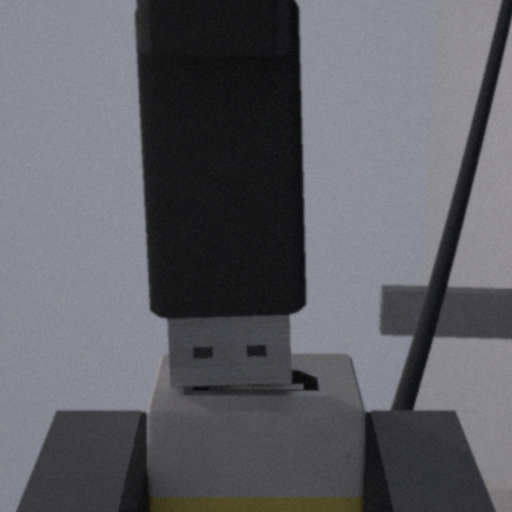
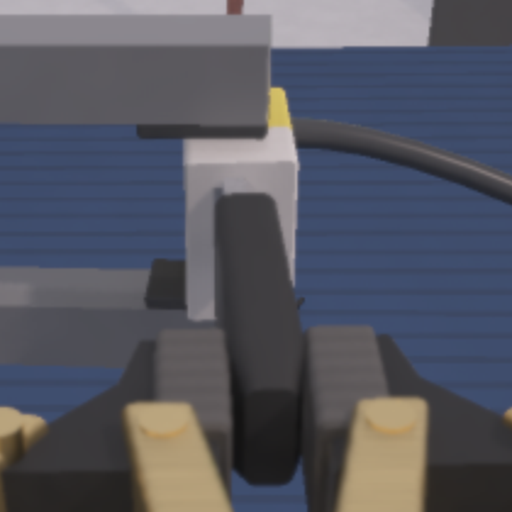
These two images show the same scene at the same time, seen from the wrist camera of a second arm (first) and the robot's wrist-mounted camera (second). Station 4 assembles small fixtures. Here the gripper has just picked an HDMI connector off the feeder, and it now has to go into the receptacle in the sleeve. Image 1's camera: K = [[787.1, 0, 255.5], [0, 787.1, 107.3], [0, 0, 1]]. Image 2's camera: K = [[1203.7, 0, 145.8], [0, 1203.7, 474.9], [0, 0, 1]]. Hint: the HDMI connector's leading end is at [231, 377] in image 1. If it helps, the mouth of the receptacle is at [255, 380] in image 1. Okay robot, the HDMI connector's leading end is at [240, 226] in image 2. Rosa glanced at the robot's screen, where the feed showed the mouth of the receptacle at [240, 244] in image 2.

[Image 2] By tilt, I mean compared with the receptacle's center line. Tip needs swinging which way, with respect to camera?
Toward the camera.
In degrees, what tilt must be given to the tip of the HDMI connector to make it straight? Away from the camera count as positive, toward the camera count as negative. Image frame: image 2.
-2°
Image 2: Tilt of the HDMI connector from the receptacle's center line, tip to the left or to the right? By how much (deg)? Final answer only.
1° left
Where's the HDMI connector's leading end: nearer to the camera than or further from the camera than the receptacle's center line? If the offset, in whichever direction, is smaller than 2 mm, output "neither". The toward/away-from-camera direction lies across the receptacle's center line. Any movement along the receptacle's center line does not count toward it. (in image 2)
Nearer
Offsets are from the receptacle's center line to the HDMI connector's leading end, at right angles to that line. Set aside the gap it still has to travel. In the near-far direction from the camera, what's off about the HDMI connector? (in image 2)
It's too near the camera.
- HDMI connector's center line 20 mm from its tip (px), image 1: [225, 213]
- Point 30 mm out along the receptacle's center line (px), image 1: [255, 131]
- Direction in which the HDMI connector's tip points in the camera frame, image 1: [0.03, 0.99, 0.13]
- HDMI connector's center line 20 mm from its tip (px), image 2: [250, 298]
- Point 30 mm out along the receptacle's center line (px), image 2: [251, 368]
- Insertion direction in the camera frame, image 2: [0.02, -0.63, 0.78]
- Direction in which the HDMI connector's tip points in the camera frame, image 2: [0.00, -0.60, 0.80]
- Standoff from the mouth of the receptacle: 0 mm
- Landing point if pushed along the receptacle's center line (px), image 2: [239, 225]
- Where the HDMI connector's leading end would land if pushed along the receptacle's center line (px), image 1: [231, 380]
